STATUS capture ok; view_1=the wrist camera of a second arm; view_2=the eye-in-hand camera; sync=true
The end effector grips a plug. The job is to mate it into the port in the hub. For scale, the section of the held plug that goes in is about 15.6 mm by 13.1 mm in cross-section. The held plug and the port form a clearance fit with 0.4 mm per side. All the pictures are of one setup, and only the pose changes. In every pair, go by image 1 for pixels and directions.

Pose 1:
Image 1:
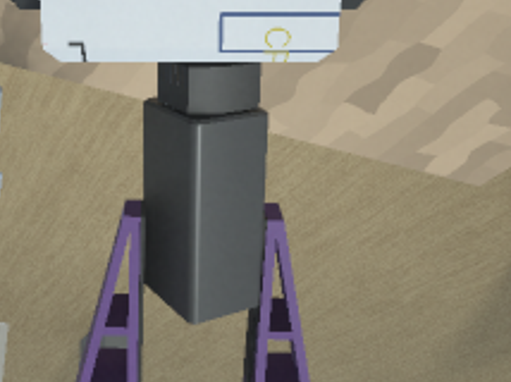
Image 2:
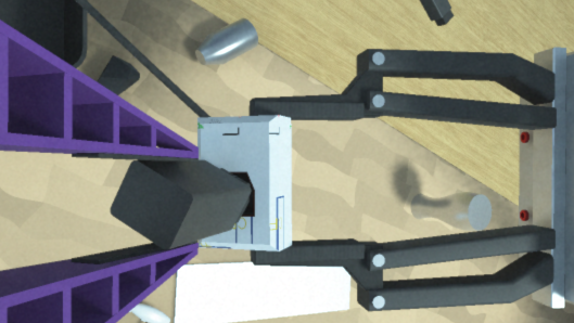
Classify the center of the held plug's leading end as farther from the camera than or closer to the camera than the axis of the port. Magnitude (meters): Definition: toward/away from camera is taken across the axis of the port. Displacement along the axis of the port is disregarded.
0.000 m

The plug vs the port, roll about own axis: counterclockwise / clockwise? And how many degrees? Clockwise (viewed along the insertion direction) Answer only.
29 deg clockwise

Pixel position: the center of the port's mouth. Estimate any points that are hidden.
(206, 46)

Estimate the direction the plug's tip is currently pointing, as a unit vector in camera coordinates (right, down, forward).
[0.00, -0.94, -0.33]

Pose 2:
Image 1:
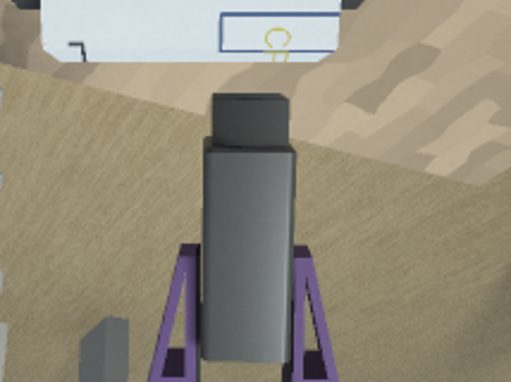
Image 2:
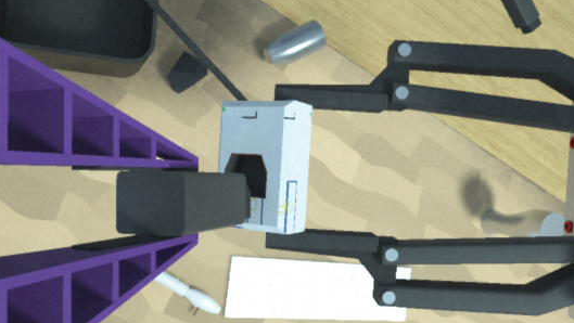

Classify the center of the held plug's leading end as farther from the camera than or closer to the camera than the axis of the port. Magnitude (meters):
0.001 m farther

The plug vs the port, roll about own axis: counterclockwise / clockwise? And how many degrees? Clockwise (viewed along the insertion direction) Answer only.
3 deg counterclockwise

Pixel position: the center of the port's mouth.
(206, 46)

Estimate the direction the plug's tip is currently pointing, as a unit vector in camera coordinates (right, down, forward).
[0.00, -0.98, -0.17]

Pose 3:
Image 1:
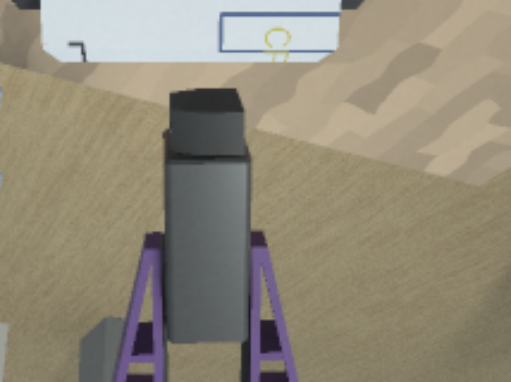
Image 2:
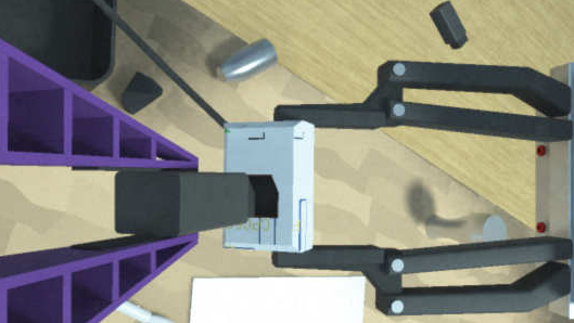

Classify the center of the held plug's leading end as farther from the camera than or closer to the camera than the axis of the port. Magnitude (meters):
0.003 m farther

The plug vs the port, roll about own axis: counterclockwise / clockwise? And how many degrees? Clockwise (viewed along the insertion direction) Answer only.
0 deg

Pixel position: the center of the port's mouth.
(206, 46)

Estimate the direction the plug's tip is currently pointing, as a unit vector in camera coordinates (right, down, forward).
[-0.02, -0.93, -0.37]

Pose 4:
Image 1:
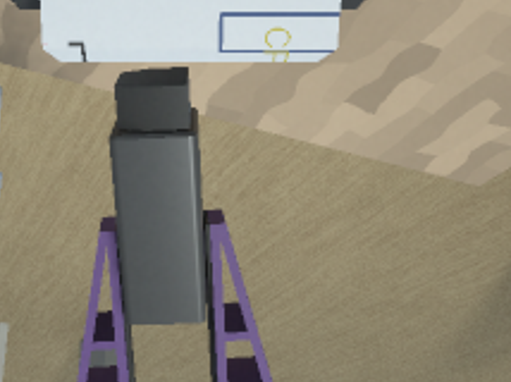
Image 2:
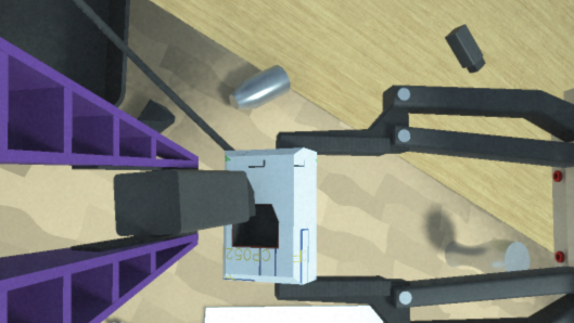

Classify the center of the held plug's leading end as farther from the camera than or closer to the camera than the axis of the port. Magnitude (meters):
0.005 m farther

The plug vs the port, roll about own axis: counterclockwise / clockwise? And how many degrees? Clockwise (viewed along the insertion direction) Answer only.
3 deg counterclockwise

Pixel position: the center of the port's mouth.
(206, 46)

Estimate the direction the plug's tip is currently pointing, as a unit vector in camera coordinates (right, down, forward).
[-0.06, -0.94, -0.33]
